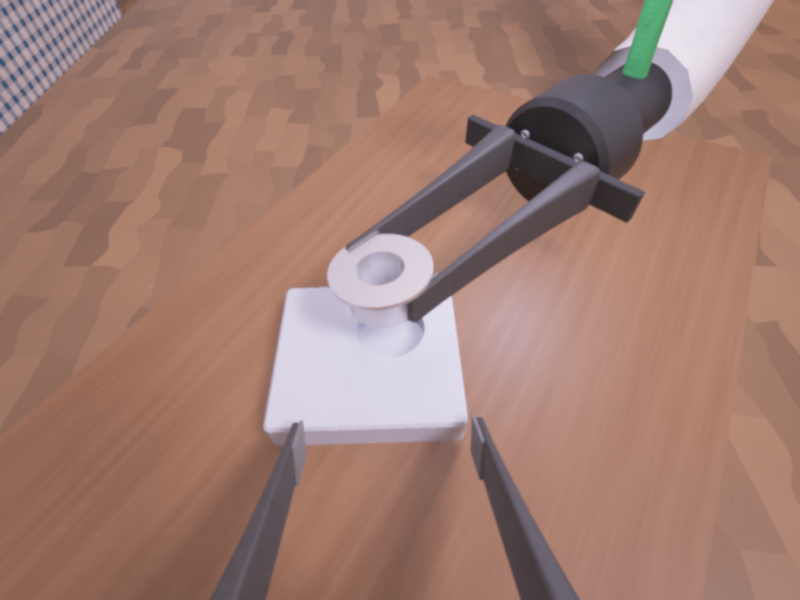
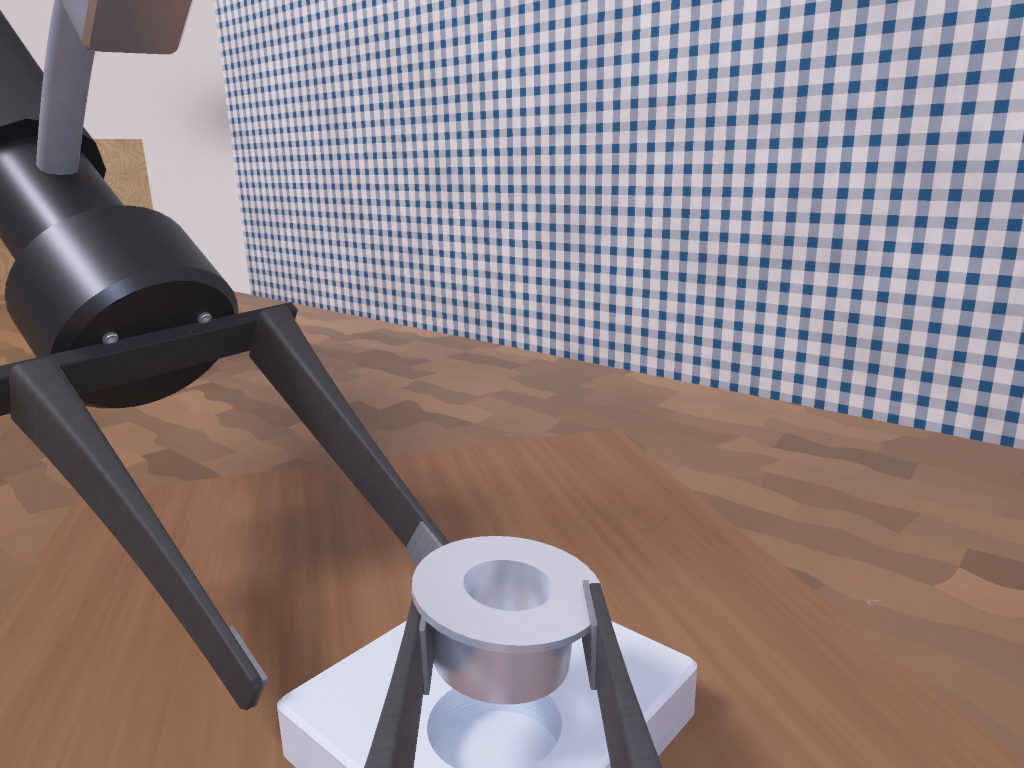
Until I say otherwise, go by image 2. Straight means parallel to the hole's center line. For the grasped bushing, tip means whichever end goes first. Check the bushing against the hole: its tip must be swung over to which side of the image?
Right
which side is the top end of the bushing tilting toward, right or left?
right
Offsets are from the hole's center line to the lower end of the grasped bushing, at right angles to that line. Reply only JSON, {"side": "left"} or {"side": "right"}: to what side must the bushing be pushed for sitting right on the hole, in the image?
{"side": "left"}
